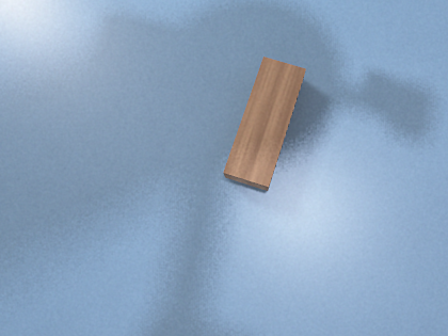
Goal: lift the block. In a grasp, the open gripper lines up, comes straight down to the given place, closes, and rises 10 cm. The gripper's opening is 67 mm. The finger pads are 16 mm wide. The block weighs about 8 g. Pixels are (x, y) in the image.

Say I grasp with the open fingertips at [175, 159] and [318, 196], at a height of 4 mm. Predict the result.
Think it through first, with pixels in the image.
Way in: clear.
The fingers overlap it by 7 mm from their tips.
Width at the pads: 20 mm
Once gripped, the pads press on it head-on.
Weight: about 8 g
Center of mass: [265, 123], 25 mm horizontally from the middle of where it's gripped
The pads can hold that.
Answer: It's held firmly, and lifts cleanly.
